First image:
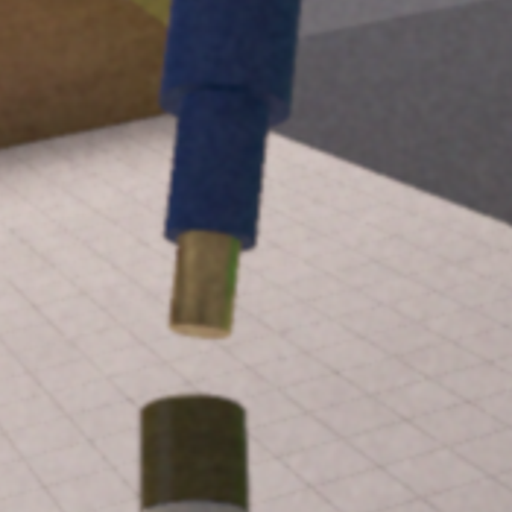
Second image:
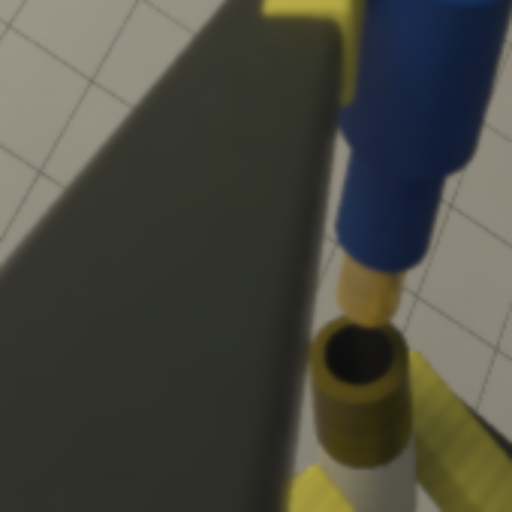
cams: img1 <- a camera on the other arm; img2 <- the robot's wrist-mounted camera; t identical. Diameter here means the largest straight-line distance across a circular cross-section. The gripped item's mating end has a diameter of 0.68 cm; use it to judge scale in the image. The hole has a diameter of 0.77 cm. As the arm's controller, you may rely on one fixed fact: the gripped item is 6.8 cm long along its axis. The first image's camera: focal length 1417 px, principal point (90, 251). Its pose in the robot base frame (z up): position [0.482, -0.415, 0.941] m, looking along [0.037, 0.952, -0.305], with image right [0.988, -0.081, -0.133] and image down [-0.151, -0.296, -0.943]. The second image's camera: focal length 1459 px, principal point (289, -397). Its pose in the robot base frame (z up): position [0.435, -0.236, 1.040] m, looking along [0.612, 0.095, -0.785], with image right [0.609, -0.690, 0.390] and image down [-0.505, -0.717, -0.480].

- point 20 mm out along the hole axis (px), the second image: (348, 216)
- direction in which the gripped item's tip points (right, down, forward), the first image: [-0.13, 0.96, -0.24]
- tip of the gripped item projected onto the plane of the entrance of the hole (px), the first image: (200, 406)
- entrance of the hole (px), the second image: (358, 353)
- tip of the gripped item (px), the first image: (199, 332)
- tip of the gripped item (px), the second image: (366, 300)

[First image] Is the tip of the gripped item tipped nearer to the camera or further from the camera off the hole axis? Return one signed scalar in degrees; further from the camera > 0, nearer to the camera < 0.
10

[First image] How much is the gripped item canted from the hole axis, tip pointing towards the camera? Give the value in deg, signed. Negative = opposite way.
-10
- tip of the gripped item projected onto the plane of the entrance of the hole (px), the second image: (370, 353)
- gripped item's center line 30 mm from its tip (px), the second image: (416, 83)

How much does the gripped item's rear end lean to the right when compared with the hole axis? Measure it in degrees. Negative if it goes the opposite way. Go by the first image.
7
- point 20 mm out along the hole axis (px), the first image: (189, 231)
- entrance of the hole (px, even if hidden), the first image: (192, 409)

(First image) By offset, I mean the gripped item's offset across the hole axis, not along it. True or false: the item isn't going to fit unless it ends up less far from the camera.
False
